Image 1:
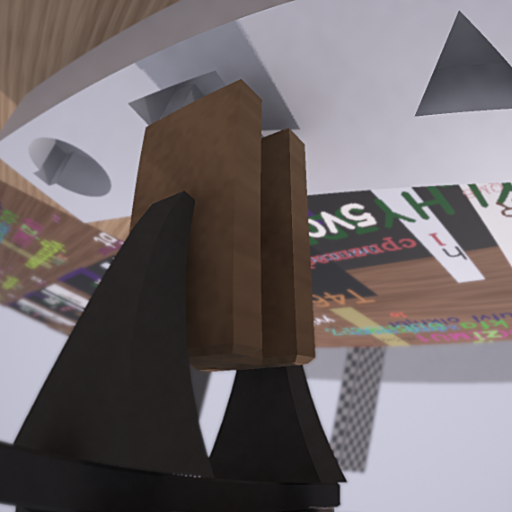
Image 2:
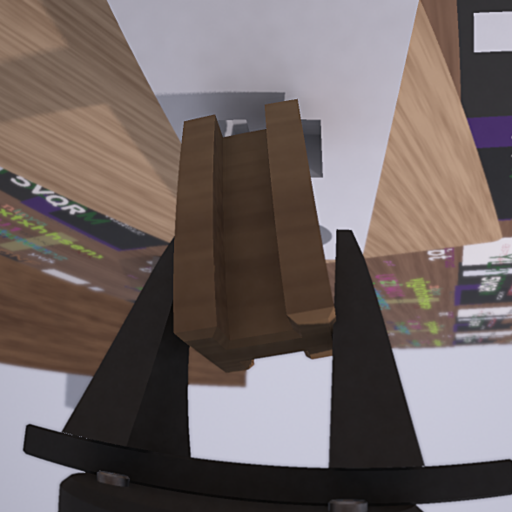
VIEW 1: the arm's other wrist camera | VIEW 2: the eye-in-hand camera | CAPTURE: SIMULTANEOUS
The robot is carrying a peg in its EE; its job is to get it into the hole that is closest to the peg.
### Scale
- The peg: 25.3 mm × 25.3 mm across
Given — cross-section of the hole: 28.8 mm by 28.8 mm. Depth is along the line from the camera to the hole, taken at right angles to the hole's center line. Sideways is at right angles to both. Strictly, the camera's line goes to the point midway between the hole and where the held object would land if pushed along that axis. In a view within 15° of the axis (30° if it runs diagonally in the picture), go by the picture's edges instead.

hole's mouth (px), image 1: (201, 128)
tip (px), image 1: (226, 130)
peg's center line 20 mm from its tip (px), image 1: (222, 210)
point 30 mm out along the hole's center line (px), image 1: (155, 232)
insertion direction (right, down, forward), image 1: [0.19, -0.89, 0.41]
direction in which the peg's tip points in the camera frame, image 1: [-0.06, -0.95, 0.31]
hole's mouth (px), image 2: (268, 151)
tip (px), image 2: (250, 145)
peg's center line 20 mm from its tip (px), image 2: (254, 212)
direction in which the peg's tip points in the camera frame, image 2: [-0.20, -0.87, 0.45]
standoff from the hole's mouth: 5.8 mm
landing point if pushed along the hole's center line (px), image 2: (253, 125)
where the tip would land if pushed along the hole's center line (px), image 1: (235, 112)
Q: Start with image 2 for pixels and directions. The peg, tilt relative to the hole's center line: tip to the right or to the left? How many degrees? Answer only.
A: 9° left
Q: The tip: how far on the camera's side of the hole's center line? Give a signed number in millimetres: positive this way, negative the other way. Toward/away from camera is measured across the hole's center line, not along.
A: 11.0
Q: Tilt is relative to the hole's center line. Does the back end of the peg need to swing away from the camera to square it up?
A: Yes
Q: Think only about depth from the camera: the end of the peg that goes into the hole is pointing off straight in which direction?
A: Away from the camera
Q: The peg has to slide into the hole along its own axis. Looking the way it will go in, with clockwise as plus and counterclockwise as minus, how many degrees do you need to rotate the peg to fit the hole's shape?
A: +2°
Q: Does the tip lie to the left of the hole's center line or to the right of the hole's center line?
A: left
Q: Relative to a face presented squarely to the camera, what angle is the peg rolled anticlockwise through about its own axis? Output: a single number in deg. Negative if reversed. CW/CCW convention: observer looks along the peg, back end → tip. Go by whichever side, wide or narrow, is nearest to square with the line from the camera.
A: 9
